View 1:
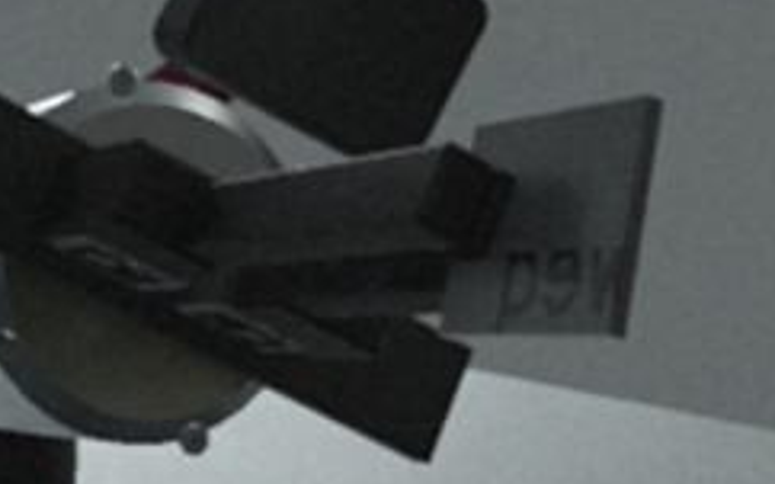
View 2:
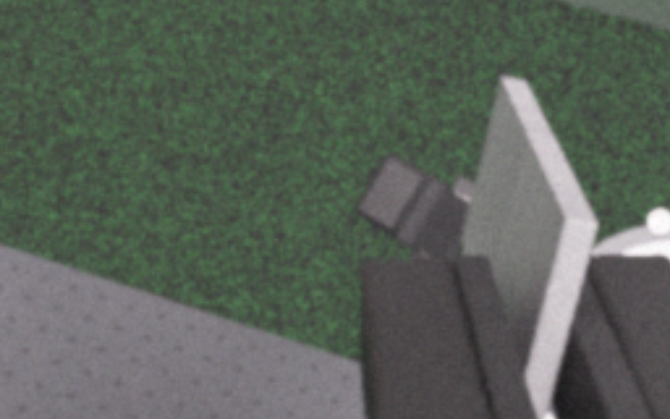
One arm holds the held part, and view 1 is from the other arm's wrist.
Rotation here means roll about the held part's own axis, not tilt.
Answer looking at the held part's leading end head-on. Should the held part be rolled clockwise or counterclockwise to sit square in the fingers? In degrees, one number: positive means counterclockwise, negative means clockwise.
-13
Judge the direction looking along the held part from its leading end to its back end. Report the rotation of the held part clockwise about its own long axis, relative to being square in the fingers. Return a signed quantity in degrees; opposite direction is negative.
-13
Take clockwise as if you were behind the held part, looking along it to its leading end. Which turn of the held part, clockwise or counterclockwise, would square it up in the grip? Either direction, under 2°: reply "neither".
Counterclockwise
